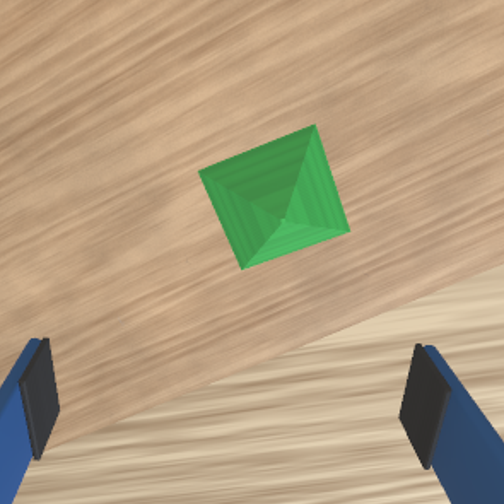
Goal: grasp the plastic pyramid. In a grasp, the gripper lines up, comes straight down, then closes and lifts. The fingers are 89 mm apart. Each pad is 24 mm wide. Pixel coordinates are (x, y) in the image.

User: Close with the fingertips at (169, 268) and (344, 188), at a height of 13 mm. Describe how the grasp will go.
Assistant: It slips out of the fingers as they lift.
